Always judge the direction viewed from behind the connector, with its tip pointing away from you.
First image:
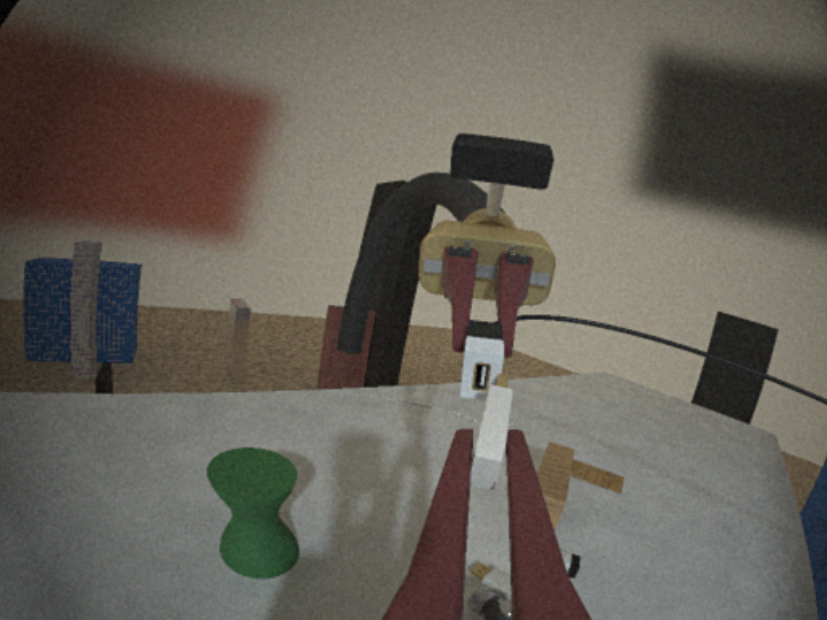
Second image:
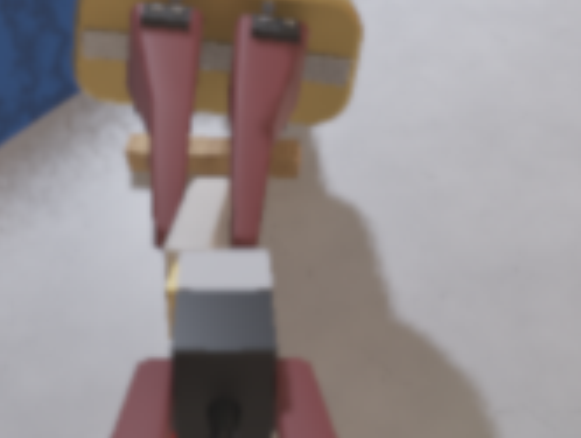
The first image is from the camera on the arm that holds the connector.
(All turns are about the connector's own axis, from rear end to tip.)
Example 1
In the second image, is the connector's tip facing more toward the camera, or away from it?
Toward
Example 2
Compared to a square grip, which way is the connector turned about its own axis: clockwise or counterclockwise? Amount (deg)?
Clockwise, 9°
